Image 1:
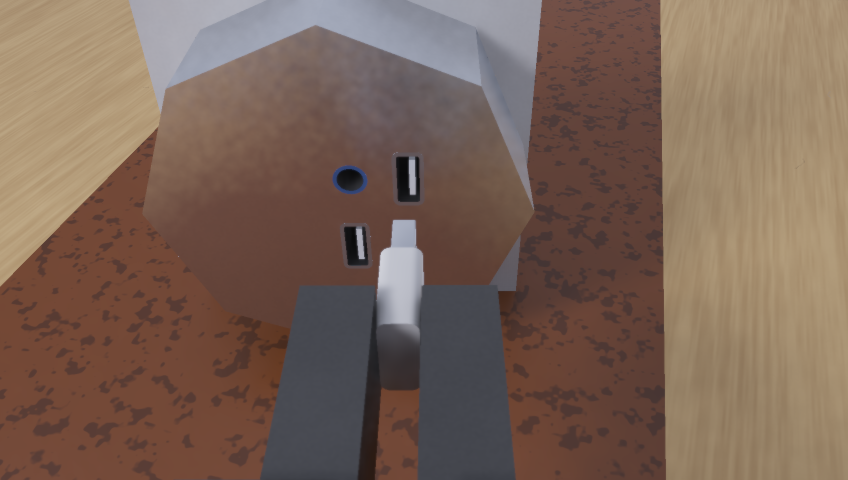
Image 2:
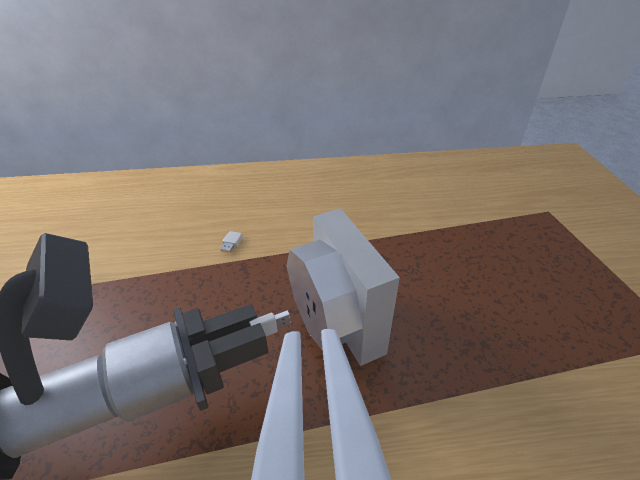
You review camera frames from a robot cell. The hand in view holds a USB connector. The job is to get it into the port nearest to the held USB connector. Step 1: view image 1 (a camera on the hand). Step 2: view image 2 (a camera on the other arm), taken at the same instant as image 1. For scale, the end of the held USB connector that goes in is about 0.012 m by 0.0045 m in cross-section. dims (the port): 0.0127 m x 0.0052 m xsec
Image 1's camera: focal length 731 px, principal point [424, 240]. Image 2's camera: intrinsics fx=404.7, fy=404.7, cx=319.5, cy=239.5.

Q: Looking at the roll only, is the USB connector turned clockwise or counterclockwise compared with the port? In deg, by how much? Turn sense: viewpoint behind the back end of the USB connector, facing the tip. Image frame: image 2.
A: 0.0°
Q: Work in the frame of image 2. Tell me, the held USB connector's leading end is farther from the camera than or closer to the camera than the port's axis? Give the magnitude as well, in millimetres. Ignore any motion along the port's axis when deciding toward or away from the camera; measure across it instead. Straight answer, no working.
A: 0.1 mm closer
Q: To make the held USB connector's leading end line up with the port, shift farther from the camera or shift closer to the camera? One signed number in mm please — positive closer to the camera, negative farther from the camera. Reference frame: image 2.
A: -0.1
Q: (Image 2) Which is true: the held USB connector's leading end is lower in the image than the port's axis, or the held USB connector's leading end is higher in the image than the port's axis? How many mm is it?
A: 0.1 mm higher
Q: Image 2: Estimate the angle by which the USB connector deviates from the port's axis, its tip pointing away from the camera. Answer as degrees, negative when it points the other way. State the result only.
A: 0.0
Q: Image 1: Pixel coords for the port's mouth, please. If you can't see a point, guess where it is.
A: [408, 179]
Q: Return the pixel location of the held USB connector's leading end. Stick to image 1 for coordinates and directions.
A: [405, 242]
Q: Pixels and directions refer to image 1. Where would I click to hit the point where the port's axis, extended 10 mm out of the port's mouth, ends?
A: [407, 206]
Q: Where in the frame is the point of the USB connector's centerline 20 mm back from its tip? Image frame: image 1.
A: [401, 312]
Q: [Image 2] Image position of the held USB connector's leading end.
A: [289, 316]
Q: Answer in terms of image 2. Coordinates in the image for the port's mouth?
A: [314, 307]
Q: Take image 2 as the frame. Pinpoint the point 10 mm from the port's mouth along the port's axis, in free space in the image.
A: [303, 311]
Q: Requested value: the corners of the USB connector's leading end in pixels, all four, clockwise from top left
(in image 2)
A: [287, 310], [289, 314], [290, 323], [288, 319]
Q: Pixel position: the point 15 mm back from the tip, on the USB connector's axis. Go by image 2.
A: [271, 323]
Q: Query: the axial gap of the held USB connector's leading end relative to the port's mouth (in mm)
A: 22.3
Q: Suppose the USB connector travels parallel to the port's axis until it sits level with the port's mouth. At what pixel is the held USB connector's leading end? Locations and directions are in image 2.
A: [314, 307]
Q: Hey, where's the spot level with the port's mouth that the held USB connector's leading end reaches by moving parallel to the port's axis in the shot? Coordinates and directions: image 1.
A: [408, 179]
